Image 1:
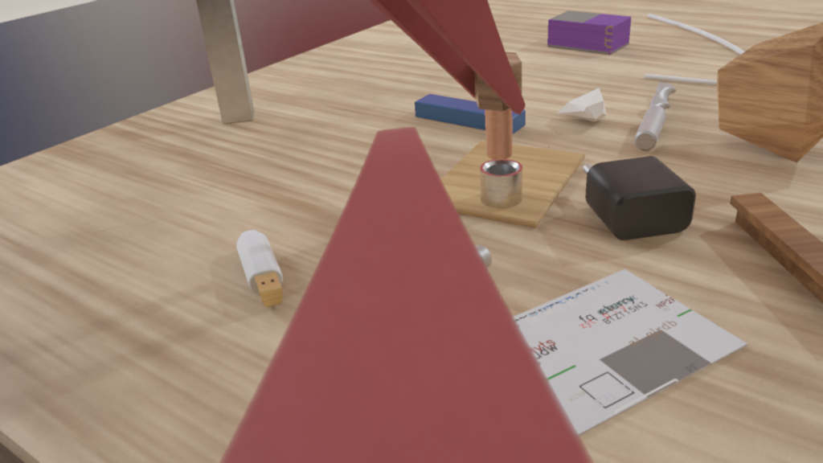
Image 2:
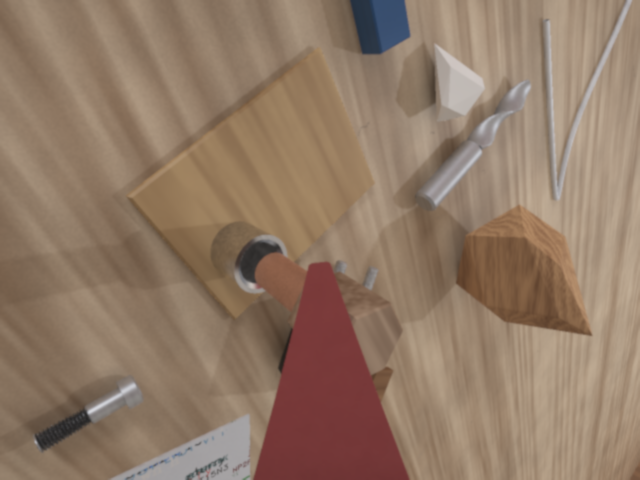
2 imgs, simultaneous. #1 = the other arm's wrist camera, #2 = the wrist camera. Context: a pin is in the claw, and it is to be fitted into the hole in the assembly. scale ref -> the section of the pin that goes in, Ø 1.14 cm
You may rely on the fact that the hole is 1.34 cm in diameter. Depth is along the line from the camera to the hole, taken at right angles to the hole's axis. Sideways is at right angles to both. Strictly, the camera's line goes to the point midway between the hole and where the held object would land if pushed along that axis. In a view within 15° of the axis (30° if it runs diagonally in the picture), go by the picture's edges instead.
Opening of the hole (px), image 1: x=501, y=167
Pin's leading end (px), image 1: x=499, y=154
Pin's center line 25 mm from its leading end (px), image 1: x=498, y=100
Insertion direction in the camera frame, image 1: [0.06, 0.86, 0.50]
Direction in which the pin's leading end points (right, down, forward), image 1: [0.09, 0.83, 0.54]
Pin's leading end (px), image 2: x=272, y=270
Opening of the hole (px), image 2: x=261, y=264
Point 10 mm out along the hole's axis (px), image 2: x=280, y=275
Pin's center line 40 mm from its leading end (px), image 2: x=361, y=338
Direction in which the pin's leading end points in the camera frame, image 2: [-0.59, -0.33, 0.74]
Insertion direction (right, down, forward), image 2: [-0.63, -0.29, 0.72]
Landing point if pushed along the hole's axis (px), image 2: x=260, y=263
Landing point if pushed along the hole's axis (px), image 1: x=499, y=167
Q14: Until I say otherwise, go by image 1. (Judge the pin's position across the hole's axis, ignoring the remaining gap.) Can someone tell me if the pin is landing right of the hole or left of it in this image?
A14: It's landing left of it.
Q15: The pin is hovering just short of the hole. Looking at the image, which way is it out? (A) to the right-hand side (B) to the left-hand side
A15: B
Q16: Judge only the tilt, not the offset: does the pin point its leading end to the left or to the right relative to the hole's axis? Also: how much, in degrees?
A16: Right, 1°
